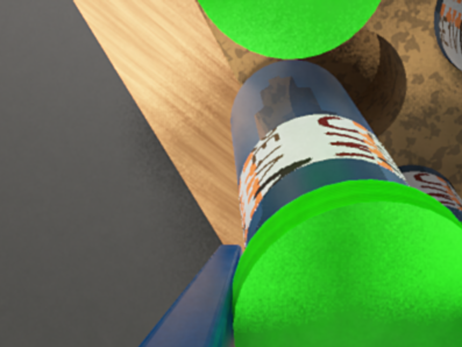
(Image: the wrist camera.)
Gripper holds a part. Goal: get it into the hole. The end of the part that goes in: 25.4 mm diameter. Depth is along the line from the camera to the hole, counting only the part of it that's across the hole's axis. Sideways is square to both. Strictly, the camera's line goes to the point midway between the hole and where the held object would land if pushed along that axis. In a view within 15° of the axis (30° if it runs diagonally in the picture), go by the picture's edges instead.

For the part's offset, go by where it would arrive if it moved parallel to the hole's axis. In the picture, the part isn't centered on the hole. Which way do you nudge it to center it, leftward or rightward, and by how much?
Rightward, 14 mm
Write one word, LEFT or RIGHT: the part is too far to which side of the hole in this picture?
LEFT
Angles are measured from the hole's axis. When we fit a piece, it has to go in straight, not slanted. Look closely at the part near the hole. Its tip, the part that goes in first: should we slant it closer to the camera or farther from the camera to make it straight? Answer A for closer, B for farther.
B
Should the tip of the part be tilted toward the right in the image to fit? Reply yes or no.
yes
